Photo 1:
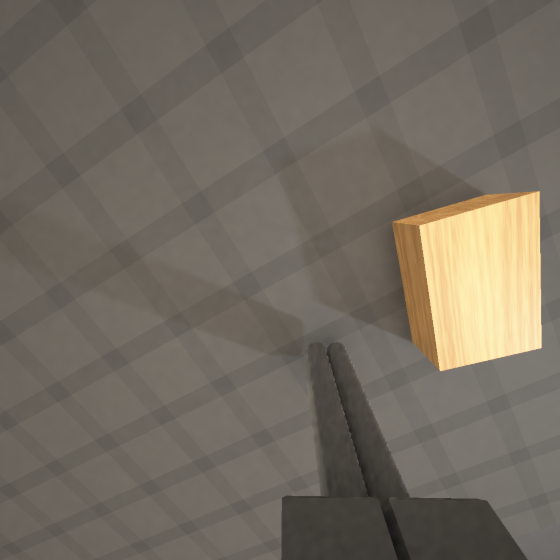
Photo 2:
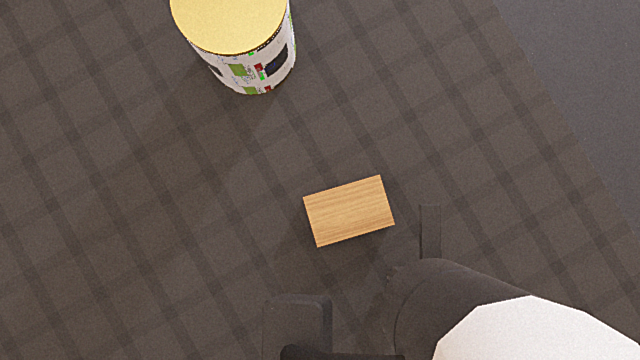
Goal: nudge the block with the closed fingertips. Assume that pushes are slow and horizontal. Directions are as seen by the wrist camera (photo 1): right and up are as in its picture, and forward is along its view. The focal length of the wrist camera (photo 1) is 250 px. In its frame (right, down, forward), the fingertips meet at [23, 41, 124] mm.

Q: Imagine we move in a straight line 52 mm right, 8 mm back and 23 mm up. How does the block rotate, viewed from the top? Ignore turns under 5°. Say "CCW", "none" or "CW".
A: CCW

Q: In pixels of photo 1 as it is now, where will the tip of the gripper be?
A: [439, 318]

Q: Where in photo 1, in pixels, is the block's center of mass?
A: [463, 282]

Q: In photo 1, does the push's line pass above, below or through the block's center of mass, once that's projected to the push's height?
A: Below it

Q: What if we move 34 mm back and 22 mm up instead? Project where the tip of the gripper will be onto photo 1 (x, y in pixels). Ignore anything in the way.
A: [342, 332]

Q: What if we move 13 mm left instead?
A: [299, 362]

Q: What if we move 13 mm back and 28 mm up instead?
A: [330, 309]

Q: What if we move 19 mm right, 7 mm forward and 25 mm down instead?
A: [358, 404]
